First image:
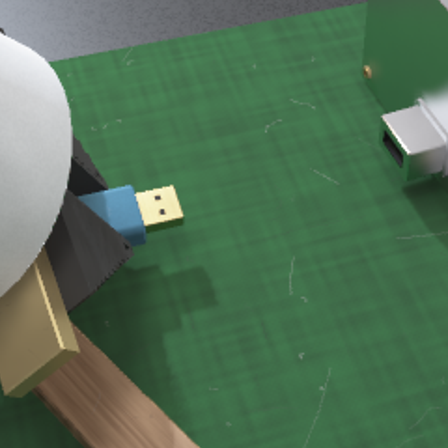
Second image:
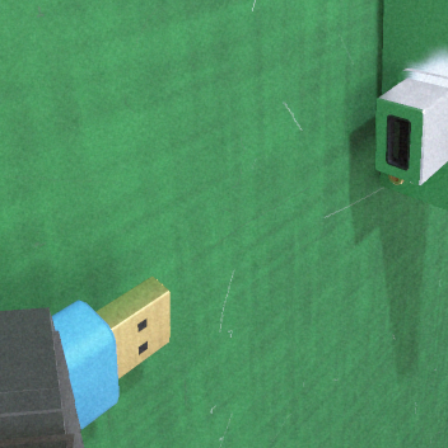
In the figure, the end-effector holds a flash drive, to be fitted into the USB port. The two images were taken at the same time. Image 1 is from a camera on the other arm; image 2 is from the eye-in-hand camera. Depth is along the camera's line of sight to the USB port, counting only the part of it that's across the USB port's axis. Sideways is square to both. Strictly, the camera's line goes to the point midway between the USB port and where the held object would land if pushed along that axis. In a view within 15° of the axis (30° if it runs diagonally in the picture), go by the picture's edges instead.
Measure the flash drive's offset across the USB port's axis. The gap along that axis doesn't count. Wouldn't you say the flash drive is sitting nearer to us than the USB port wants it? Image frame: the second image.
Yes

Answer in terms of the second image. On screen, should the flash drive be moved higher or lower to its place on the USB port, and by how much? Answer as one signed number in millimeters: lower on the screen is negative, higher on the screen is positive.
-2.4 mm

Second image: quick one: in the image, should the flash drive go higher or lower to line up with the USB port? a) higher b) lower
b

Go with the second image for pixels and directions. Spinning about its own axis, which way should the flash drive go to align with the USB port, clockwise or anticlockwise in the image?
It should go anticlockwise.

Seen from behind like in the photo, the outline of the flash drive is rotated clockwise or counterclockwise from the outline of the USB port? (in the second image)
clockwise

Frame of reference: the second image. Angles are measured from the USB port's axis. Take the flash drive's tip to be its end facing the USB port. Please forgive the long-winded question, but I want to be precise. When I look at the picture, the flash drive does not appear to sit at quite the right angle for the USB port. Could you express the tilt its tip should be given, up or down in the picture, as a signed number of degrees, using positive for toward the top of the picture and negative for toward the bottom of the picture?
+3°

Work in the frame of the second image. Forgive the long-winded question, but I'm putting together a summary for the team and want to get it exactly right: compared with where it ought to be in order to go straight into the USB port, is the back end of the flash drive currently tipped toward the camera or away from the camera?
Toward
